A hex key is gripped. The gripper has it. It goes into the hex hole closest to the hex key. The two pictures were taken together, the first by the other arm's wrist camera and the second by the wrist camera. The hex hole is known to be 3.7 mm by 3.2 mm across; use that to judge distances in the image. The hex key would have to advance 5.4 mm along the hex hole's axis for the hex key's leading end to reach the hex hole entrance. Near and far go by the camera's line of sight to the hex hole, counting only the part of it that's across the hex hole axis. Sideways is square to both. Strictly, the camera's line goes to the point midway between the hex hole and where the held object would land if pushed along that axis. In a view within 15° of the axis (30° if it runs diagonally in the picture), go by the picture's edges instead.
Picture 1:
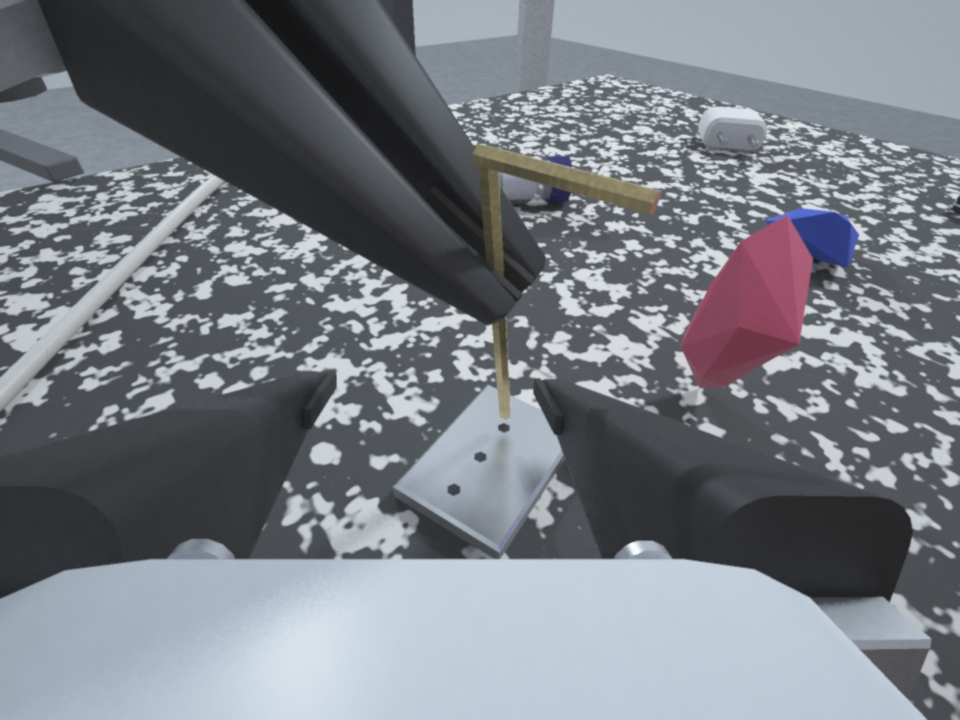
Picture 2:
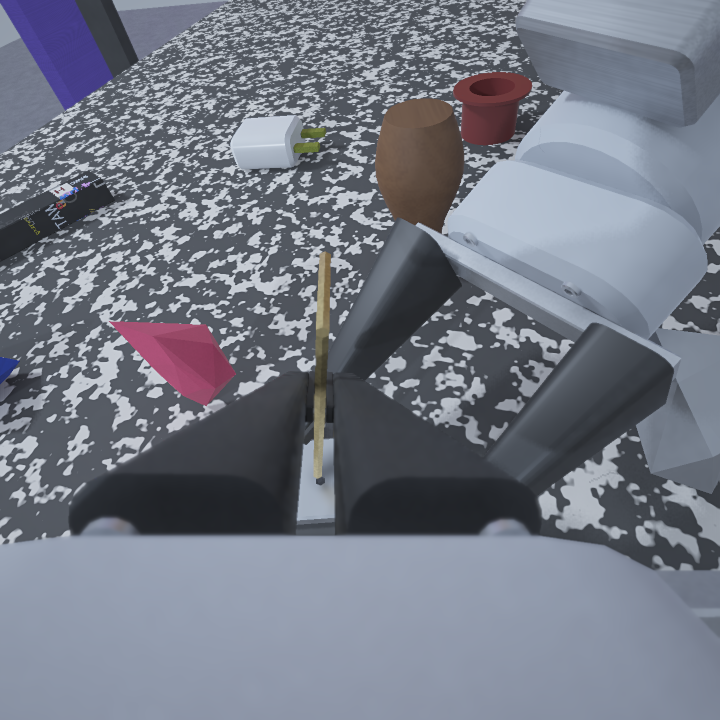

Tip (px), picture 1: (505, 414)
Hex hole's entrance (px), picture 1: (503, 427)
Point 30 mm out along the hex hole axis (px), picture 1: (510, 344)
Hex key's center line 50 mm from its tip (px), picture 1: (495, 276)
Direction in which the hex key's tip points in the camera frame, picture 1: [0.08, 0.61, 0.79]
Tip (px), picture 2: (317, 474)
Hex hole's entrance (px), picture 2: (320, 480)
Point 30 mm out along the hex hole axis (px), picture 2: (301, 441)
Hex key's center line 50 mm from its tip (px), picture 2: (320, 390)
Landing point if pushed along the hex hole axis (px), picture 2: (320, 480)
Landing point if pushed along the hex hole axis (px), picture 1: (504, 427)
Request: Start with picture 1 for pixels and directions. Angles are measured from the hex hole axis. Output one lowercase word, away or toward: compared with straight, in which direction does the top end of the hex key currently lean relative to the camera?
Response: toward
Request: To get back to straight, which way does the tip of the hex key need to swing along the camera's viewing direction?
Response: Toward the camera
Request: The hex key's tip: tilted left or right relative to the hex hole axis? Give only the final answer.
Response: Right
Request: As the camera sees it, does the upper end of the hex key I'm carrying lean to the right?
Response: No
